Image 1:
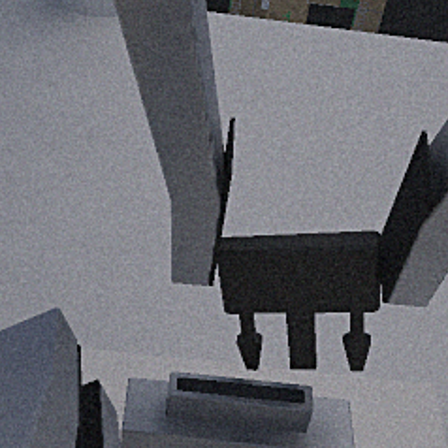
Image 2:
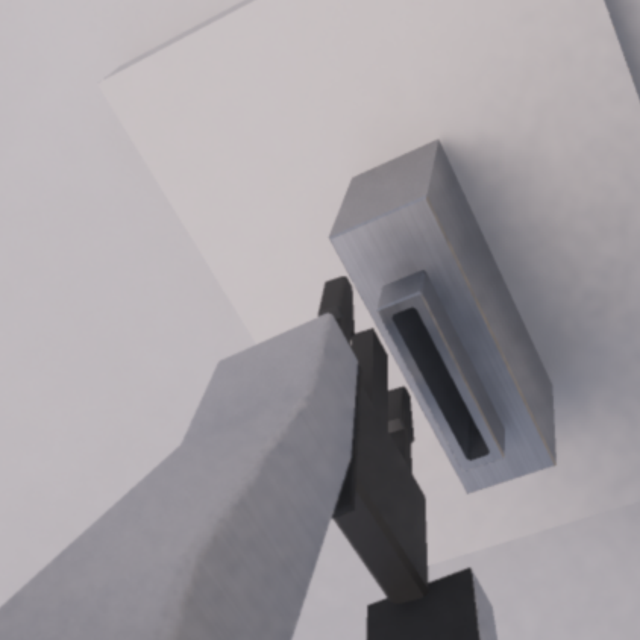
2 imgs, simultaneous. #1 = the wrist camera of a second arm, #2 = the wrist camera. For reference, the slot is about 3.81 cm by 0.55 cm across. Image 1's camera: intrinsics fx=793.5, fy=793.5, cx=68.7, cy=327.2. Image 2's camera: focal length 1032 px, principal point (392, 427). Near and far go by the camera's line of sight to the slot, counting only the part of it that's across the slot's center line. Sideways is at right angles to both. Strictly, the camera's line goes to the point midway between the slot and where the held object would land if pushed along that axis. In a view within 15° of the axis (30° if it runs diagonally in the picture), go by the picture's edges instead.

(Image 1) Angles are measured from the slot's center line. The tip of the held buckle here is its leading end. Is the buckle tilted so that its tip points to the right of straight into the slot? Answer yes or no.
yes
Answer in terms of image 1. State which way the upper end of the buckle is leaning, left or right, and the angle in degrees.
Left, 13 degrees
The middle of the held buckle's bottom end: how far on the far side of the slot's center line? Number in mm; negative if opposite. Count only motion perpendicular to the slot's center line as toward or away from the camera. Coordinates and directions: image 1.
10.6
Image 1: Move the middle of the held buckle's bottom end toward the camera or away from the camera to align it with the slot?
toward
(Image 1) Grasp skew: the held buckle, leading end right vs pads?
yes
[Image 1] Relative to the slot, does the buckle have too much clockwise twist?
Yes.
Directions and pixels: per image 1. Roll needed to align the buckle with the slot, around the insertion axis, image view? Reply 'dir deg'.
ccw 5
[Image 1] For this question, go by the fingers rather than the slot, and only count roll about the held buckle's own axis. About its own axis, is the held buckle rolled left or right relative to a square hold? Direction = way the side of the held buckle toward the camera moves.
left
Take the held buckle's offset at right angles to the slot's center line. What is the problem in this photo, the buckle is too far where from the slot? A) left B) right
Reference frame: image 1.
B
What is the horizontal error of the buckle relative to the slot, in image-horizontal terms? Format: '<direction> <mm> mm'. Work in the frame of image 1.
right 16.0 mm
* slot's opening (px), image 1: (240, 390)
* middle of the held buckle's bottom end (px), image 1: (303, 365)
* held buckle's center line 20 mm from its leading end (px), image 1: (300, 317)
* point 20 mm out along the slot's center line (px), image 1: (250, 344)
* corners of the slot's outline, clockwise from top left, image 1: (177, 376), (304, 389), (305, 404), (176, 390)
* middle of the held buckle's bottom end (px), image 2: (369, 342)
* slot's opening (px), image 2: (442, 387)
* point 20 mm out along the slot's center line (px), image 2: (436, 441)
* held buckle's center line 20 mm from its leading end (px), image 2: (368, 414)
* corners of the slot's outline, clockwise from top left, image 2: (390, 315), (415, 305), (491, 454), (467, 461)
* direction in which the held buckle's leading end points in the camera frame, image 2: [0.00, -0.71, 0.71]
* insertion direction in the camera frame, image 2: [0.10, -0.54, 0.83]
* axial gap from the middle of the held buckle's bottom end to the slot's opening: 6.2 mm
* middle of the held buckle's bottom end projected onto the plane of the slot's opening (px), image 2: (373, 328)
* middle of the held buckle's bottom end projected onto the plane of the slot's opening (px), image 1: (299, 378)
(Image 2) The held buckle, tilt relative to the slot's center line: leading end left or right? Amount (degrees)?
8° left
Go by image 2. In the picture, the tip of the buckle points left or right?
left
